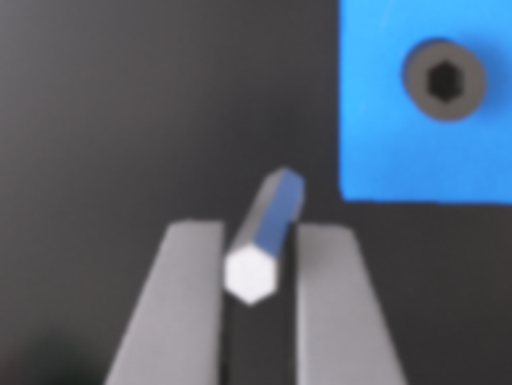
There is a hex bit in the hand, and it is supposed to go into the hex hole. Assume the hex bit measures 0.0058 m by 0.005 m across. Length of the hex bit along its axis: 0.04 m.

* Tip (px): [285, 188]
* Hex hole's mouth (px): [446, 82]
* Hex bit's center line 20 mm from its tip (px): [270, 225]
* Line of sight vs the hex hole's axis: 12°
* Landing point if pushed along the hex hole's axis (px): [284, 176]
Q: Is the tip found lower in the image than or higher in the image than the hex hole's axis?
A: Lower
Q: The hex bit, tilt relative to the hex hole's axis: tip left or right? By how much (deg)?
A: 6° right
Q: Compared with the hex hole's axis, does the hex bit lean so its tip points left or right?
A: Right
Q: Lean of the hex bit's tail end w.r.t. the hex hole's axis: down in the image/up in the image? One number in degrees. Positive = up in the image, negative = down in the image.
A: 2
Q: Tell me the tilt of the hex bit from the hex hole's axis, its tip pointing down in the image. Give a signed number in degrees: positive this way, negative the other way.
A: 2
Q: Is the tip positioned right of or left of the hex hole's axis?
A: Left
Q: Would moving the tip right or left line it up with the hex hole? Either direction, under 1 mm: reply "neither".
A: Right
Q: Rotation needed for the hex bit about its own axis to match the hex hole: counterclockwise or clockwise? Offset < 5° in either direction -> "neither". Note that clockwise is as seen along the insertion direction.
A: neither
